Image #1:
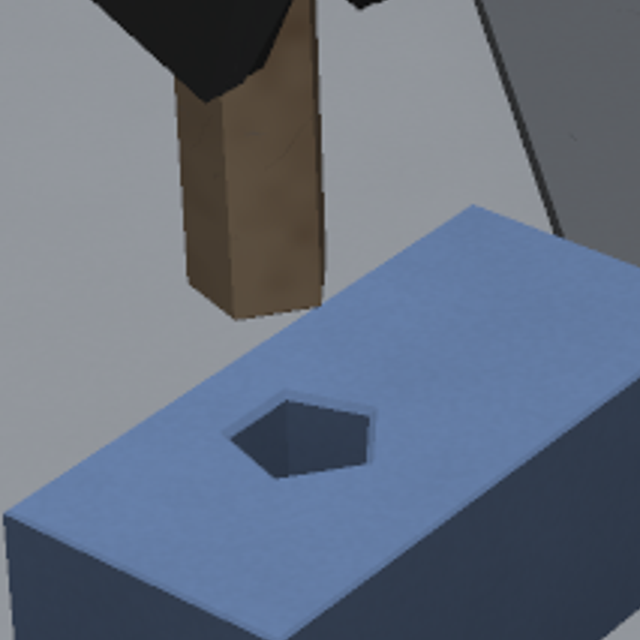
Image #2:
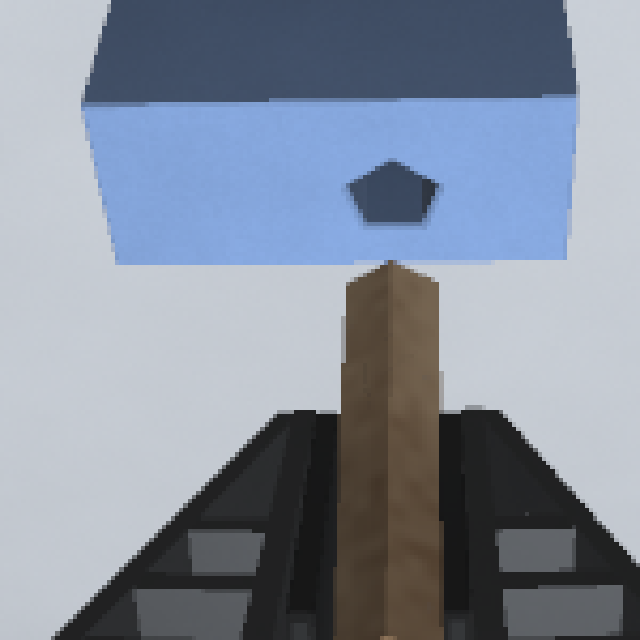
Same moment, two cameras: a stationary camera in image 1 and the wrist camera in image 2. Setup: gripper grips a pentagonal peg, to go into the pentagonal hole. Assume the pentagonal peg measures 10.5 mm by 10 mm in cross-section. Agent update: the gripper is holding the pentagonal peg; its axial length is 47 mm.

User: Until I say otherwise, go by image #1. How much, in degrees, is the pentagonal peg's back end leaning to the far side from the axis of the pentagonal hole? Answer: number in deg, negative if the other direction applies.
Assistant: 1.1
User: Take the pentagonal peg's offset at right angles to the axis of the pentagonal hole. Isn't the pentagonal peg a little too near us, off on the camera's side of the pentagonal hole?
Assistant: No
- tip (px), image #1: (263, 286)
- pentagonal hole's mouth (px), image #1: (305, 433)
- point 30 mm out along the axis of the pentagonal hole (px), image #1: (297, 70)
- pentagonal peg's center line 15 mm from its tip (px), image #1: (253, 100)
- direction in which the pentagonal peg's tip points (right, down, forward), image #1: [0.04, 0.80, 0.60]
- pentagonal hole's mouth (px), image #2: (393, 199)
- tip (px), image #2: (392, 291)
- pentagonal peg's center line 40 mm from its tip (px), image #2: (389, 601)
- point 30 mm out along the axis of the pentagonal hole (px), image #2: (390, 398)
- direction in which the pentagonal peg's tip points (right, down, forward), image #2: [-0.02, -0.67, 0.75]
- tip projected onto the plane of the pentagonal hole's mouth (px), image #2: (393, 222)
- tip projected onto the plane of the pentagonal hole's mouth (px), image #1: (267, 416)
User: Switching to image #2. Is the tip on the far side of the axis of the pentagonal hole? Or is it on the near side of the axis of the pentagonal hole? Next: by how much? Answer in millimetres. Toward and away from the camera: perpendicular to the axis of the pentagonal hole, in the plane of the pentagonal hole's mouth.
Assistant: far side, 3.7 mm
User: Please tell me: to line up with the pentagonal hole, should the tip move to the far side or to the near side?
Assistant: near side
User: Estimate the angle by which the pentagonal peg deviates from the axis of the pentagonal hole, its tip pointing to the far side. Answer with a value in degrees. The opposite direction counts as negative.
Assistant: -1.5
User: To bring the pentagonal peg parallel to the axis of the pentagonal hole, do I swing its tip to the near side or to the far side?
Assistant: far side
